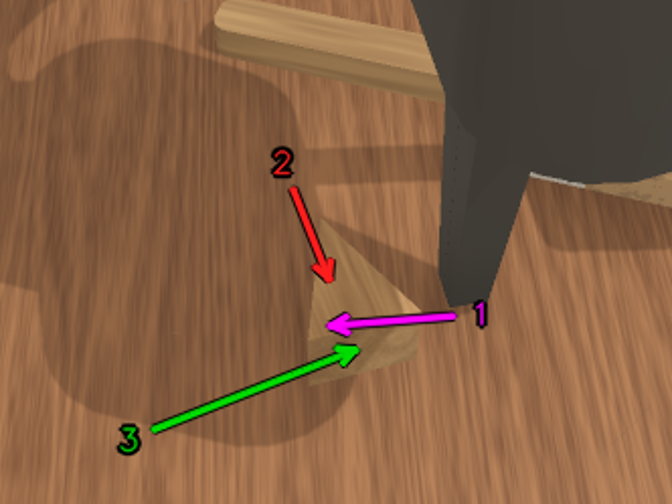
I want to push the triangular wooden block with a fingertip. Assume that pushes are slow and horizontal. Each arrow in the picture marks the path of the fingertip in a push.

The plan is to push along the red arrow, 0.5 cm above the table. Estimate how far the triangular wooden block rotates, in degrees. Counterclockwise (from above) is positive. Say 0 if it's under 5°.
0
